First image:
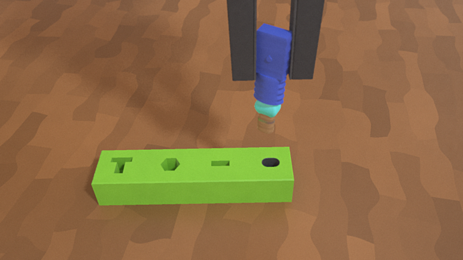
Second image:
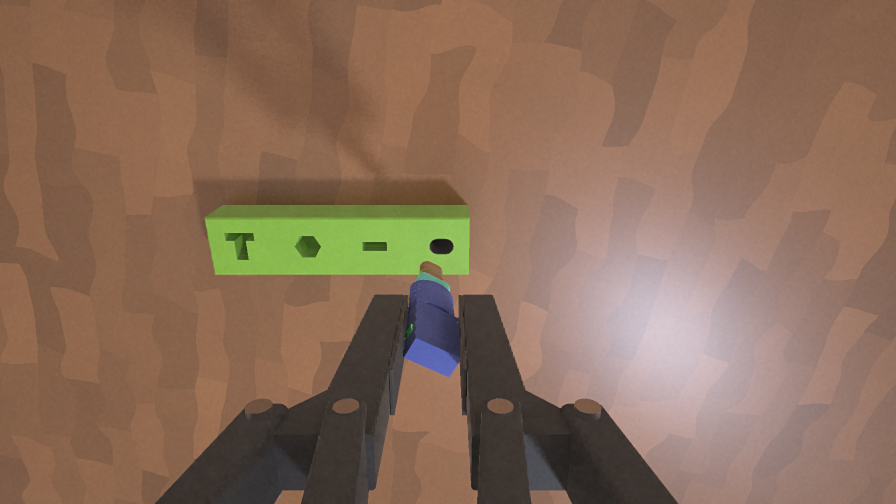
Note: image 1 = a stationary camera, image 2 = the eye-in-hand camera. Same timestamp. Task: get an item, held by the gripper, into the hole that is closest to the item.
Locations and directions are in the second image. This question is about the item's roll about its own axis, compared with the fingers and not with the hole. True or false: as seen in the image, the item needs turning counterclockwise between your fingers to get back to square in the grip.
True
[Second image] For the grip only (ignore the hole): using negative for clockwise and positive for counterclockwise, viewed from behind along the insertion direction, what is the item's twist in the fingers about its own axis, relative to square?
-29°
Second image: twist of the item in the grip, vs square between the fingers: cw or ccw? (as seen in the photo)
cw
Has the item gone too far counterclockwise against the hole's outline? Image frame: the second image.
No
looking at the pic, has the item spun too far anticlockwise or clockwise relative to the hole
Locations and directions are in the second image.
clockwise
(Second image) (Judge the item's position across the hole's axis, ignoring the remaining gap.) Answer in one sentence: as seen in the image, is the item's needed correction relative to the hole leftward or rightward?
Its needed correction is rightward.
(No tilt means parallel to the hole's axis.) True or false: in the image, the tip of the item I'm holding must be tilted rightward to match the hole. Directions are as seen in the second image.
True
